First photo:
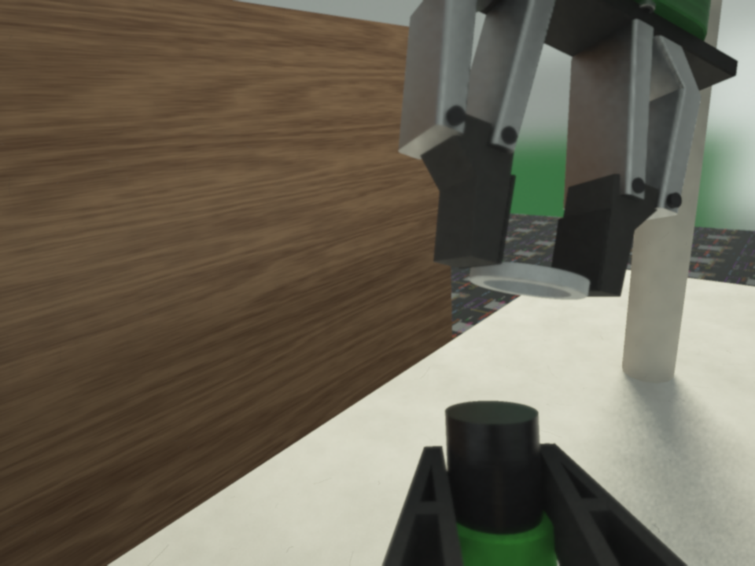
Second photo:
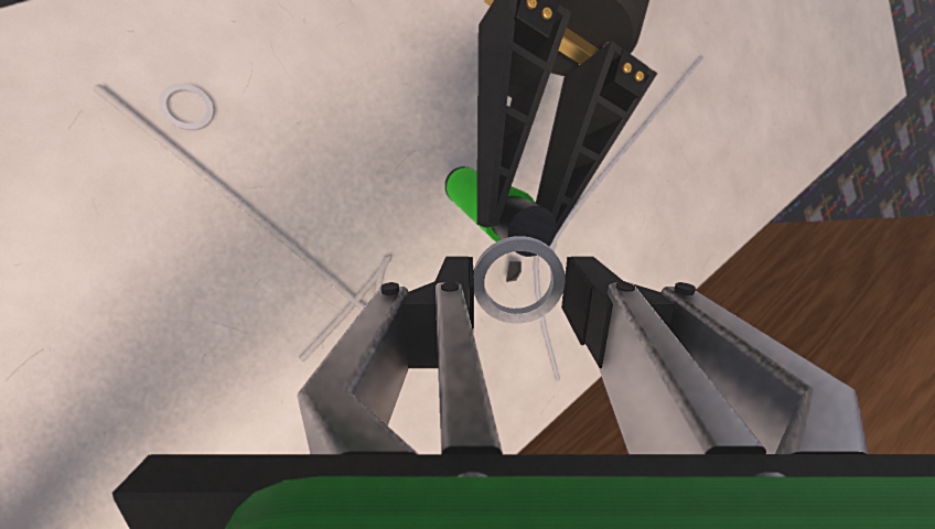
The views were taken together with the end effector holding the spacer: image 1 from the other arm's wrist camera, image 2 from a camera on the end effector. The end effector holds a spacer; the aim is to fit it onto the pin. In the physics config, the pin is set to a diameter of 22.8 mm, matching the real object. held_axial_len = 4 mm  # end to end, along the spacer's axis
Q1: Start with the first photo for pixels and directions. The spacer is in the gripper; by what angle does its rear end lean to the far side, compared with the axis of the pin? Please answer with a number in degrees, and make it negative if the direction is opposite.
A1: 9
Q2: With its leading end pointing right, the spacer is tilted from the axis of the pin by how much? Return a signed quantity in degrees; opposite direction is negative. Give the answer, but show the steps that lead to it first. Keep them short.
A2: Leading end at (526, 289)
10 mm back along its center line: (531, 254)
If it were straight, that would be at (524, 253)
The difference has a component of 7.1 px right
At about 3.75 px/mm, that's 7.1 / 3.75 = 1.9 mm
Its rear end leans asin(1.9 / 10) = 11° that way, so its leading end points left
Answer: -11
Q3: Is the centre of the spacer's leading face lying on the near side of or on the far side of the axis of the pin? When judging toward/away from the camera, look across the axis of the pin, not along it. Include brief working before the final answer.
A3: The first photo: leading end at (526, 289), pin at (490, 411)
The second photo: leading end at (517, 278), pin at (532, 232)
Let g be the gap along the axis, d the offset away from the first photo's camera, and s the offset to the right in the first photo
s ≈ 10.2 mm
In the first photo it looks 33.1 mm out along the axis: 0.97 g + 0.25 d - 0.01 s = 33.1
In the second photo it looks 16.4 mm across the axis (down is positive): 1.0 d - 0.04 s = 16.4
Solving: g = 29.9 mm, d = 16.8 mm
Answer: Far side
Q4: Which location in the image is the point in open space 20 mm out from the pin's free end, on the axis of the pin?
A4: (487, 331)
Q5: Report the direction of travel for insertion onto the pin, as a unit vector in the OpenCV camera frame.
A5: [0.04, 1.00, -0.01]
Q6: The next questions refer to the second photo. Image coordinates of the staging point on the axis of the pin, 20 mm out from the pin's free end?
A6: (553, 246)
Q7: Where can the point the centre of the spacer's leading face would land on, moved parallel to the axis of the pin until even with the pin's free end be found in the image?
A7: (491, 251)
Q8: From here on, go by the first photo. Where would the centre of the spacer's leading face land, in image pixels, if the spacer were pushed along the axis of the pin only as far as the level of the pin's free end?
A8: (530, 396)
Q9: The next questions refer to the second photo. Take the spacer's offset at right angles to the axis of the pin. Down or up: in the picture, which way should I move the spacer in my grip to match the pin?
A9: up
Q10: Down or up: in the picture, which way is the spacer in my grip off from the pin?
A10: down
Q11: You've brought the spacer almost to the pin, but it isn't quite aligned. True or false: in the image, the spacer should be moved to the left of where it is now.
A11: False
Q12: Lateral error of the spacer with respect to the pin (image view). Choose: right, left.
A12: Left
